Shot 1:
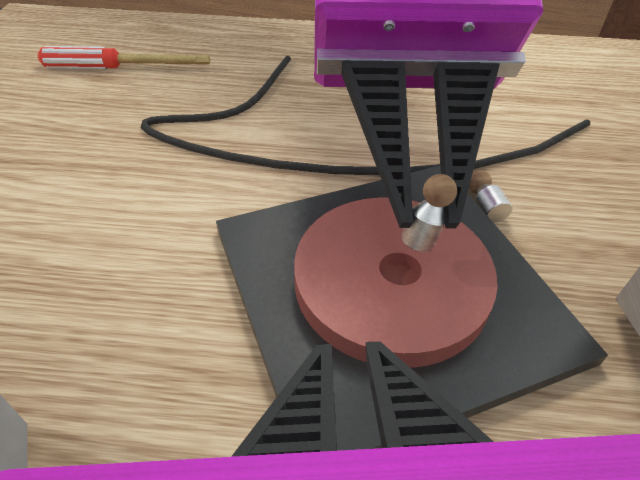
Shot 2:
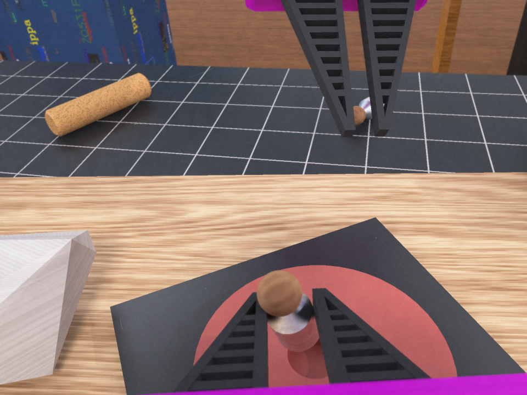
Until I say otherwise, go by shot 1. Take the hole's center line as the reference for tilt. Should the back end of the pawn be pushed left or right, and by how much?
Left, 10°
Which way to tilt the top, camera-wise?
Toward the camera.
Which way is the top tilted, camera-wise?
Away from the camera.
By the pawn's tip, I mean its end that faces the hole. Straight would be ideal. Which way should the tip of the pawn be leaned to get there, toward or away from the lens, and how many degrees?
Away from the lens, 14°
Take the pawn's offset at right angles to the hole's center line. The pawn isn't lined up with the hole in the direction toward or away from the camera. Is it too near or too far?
Too far
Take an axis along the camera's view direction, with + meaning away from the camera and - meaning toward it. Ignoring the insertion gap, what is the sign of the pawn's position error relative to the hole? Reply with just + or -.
+
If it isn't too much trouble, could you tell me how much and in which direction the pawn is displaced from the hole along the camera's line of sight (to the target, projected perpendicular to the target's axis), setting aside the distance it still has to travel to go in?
2.9 mm away from the camera
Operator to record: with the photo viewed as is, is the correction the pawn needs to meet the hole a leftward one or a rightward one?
Leftward
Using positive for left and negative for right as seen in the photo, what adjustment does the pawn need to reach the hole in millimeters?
+4.7 mm
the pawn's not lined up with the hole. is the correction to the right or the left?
to the left
